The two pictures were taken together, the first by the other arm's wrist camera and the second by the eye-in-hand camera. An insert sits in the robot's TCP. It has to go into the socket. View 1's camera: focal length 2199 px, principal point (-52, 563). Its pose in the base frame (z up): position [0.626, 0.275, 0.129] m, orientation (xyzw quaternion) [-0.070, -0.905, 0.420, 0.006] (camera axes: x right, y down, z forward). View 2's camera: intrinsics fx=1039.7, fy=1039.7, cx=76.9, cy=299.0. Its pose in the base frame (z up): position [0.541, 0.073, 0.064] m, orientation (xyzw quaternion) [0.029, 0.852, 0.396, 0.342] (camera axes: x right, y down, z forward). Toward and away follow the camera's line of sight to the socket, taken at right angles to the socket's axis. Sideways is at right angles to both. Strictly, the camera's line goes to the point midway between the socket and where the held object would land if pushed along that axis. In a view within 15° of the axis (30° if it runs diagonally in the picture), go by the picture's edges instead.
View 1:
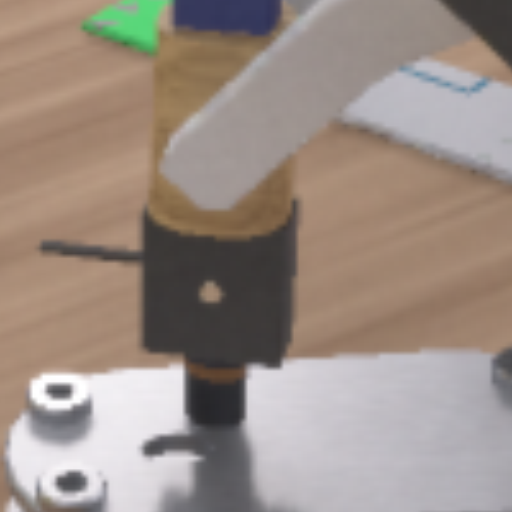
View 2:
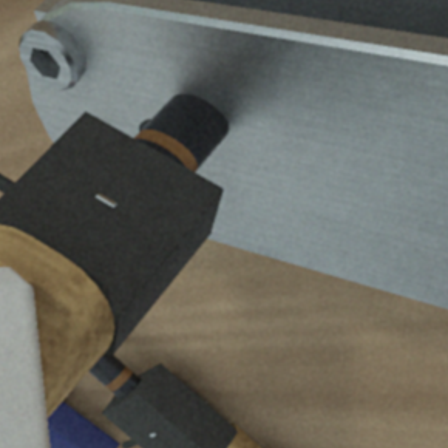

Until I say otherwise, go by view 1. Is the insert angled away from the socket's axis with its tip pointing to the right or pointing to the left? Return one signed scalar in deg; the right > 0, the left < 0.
0
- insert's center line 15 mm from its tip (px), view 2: (95, 233)
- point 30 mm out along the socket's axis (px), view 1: (183, 148)

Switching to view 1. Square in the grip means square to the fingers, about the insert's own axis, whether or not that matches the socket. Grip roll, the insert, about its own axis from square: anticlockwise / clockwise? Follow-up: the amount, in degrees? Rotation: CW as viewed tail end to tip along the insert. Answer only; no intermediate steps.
0 degrees
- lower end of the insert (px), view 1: (214, 417)
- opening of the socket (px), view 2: (169, 139)

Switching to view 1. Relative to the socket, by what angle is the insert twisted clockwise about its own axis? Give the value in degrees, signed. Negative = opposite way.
20

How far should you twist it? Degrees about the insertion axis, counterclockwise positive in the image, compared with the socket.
+20
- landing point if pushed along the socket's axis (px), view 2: (202, 112)
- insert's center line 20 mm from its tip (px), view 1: (220, 220)

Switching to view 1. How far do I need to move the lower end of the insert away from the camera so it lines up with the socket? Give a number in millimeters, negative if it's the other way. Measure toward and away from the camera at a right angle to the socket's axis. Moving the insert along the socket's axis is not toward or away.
-4.3
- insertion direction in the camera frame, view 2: [0.56, -0.69, 0.45]
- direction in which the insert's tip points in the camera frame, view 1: [0.05, 0.79, 0.61]

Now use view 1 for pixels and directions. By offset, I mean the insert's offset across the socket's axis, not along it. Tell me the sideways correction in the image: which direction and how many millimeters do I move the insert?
Left, 3.4 mm

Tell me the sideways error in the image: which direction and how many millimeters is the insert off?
Right, 3.4 mm

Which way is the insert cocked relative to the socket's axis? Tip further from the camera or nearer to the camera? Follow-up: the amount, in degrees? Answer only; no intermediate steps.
3 degrees nearer

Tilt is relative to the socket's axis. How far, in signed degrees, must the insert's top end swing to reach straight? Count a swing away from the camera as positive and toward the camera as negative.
-3°
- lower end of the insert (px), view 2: (200, 114)
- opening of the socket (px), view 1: (175, 448)
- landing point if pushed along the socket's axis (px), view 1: (214, 419)
